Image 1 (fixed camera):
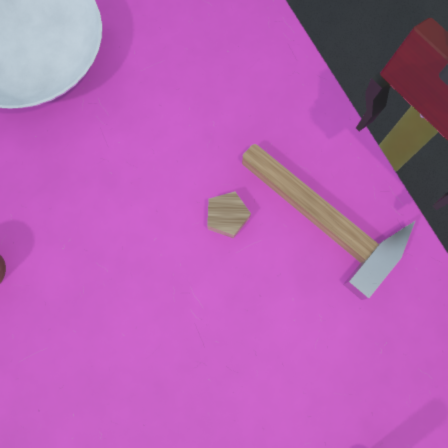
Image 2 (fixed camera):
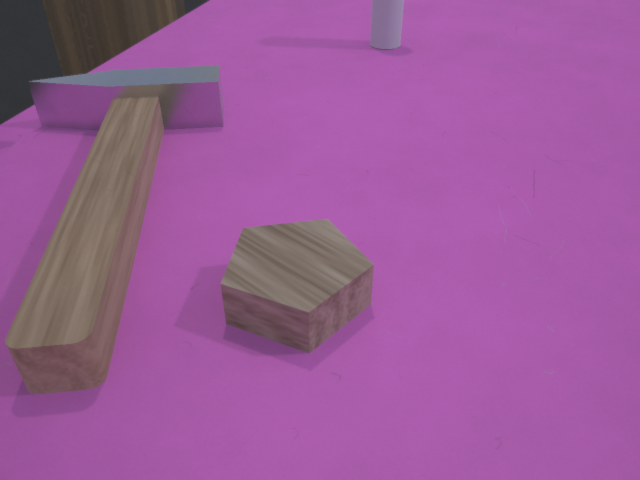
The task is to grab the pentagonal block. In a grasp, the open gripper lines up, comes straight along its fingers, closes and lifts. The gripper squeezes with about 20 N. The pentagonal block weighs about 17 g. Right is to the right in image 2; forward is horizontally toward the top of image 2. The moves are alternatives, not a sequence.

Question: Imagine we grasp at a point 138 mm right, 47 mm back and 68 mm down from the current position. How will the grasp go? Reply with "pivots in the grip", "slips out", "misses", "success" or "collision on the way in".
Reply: collision on the way in

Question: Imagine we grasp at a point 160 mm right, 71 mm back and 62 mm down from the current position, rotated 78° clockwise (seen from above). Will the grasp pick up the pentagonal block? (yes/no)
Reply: yes

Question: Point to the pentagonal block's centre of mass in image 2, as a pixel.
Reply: [295, 278]

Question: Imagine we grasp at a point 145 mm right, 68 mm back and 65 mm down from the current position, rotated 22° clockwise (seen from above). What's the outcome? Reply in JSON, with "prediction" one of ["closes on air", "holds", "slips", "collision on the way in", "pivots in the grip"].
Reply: {"prediction": "holds"}

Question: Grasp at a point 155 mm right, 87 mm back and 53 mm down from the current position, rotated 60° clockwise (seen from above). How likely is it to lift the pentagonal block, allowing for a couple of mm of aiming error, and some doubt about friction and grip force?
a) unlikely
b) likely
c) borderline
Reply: a

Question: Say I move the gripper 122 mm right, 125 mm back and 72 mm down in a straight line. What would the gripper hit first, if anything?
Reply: The hammer
